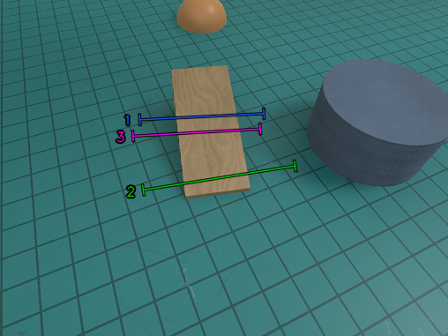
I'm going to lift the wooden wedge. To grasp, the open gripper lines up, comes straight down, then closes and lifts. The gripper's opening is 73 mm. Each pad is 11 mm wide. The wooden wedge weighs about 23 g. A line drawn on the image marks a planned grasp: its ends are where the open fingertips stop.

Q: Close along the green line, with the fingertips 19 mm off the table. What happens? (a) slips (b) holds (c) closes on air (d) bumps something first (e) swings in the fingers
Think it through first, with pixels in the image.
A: Open fingertips: (143, 189) and (295, 165)
Way in: clear.
Between the pads: nothing. They close 15 mm short of it.
Answer: c
